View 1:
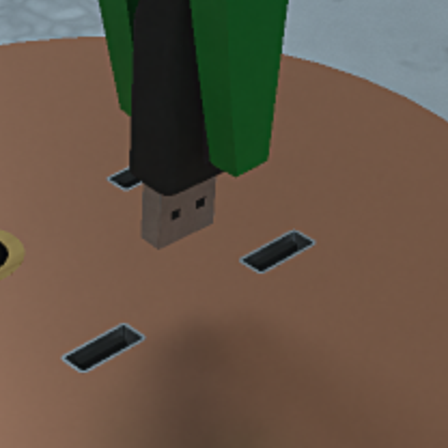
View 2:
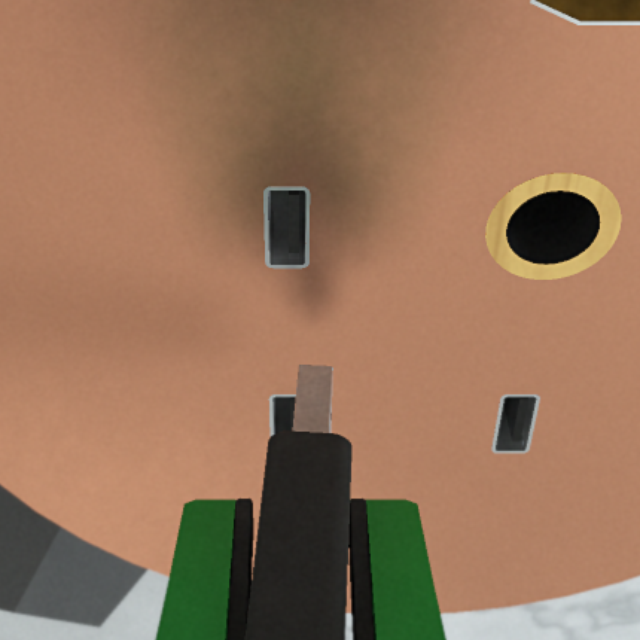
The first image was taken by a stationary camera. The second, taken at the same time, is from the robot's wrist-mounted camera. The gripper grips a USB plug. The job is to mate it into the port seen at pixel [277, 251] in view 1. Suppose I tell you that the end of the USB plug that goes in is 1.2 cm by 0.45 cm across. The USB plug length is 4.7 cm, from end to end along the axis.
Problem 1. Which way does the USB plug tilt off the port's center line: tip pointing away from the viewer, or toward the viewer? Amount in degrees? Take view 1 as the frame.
away, 1°
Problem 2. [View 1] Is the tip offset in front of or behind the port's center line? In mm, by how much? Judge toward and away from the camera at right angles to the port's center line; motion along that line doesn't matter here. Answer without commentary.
in front, 10 mm
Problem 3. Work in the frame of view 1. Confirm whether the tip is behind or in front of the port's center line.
in front
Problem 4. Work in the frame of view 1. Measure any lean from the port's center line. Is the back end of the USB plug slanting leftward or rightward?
It slants rightward.
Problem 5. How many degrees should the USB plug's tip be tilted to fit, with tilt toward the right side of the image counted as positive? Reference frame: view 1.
4°
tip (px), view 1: (177, 231)
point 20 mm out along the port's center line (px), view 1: (276, 151)
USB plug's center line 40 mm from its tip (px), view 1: (188, 16)
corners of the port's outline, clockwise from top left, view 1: (241, 260), (294, 231), (314, 242), (261, 272)
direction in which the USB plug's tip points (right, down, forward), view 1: [-0.07, 0.82, 0.57]
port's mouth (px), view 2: (289, 424)
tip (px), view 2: (315, 394)
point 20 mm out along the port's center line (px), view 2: (287, 534)
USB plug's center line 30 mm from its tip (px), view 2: (300, 601)
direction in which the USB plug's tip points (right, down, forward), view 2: [0.07, -0.63, 0.77]
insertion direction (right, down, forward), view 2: [0.00, -0.60, 0.80]
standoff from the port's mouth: 11 mm
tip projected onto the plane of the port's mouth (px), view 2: (314, 335)
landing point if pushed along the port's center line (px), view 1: (179, 287)
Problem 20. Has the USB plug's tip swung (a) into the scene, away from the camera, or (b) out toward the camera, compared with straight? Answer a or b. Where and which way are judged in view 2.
b
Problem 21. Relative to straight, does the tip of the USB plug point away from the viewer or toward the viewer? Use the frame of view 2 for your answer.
toward
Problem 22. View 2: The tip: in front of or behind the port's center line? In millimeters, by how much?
in front, 19 mm
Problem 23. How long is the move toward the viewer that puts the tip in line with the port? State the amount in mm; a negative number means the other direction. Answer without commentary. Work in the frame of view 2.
-19
